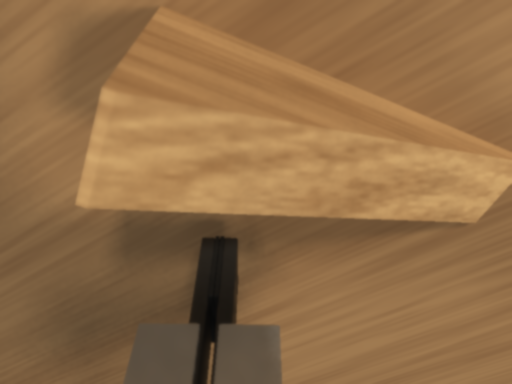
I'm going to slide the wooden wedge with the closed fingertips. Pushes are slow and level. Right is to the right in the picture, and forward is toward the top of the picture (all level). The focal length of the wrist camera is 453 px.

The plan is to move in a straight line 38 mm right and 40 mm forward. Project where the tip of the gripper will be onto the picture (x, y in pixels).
(364, 144)

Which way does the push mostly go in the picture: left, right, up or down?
right

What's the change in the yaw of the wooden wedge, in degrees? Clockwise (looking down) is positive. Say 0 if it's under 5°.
-29
